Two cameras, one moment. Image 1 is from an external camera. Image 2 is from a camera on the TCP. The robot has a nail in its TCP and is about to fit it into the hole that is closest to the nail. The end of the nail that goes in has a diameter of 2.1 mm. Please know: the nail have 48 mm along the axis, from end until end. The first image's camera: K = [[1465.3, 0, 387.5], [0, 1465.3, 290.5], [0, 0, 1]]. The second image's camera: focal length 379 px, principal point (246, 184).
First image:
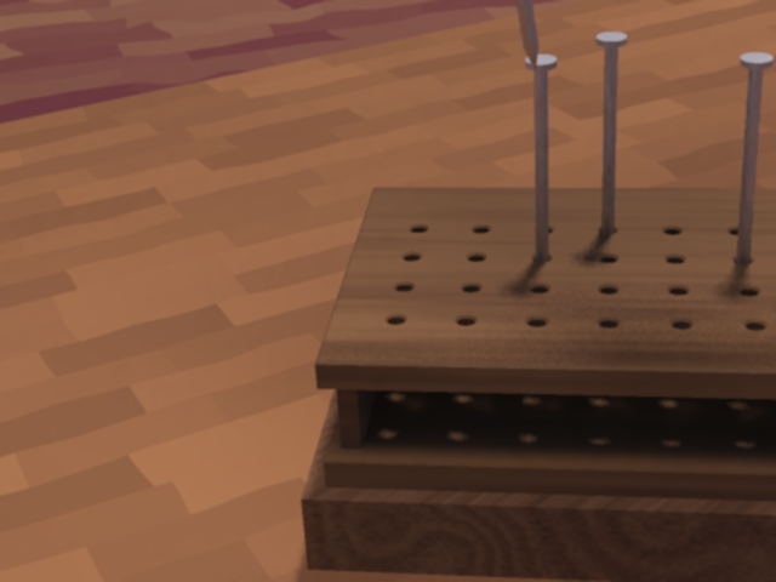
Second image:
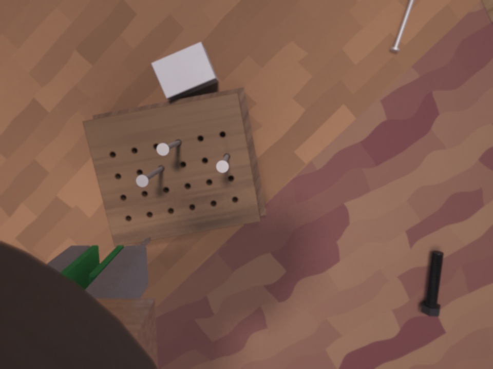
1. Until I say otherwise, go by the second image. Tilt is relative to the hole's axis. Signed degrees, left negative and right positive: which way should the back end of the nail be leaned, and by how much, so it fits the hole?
+8°
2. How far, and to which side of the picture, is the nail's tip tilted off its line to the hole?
8° to the right
